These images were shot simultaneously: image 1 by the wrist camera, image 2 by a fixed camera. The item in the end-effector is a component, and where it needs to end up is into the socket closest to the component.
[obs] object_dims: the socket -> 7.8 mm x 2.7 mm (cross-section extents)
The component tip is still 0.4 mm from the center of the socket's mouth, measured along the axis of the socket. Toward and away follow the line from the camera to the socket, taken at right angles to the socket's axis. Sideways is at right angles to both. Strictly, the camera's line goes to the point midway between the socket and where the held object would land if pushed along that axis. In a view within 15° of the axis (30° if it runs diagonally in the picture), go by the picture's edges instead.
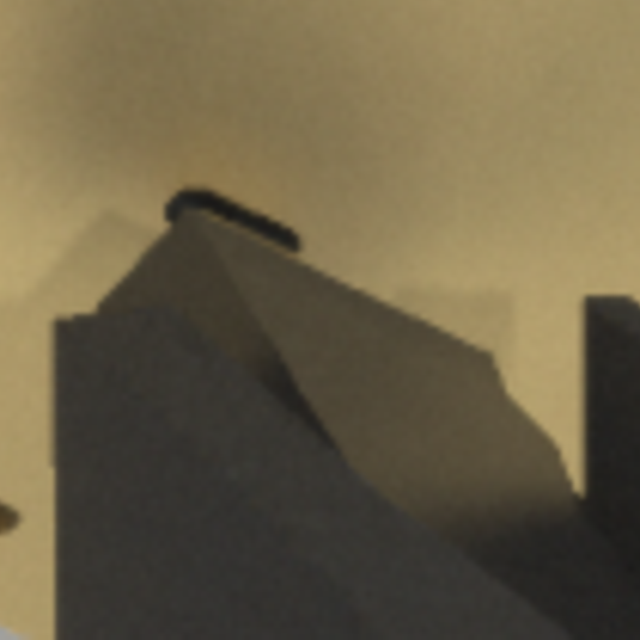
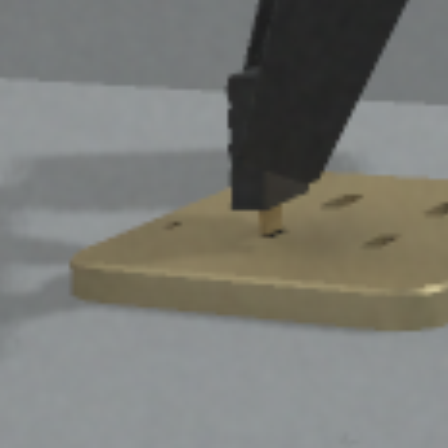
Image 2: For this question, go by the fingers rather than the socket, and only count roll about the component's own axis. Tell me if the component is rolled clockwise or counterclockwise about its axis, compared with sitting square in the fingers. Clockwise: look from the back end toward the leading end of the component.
Clockwise

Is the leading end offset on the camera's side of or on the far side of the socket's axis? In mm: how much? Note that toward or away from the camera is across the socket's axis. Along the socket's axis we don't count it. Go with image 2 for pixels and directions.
0 mm

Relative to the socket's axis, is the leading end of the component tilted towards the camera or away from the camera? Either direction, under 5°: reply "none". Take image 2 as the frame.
none
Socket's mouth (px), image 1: (233, 228)
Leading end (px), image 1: (237, 242)
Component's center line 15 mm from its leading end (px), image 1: (400, 500)
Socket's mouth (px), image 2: (273, 233)
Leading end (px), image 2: (271, 231)
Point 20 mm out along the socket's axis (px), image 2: (270, 121)
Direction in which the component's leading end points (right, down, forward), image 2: [0.06, 0.98, 0.20]
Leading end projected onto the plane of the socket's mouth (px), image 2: (271, 233)
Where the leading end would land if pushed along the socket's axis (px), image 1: (233, 235)
